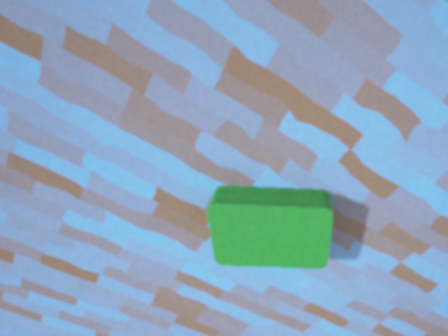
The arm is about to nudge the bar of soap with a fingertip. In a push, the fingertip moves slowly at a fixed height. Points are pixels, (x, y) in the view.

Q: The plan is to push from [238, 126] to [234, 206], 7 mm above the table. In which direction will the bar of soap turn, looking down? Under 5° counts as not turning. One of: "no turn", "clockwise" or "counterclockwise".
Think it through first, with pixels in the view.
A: In the view, it goes mostly down.
The center of mass is at [272, 228].
The push's line passes left of the center of mass.
Pushing down, left of the center of mass, turns it counterclockwise.
Answer: counterclockwise
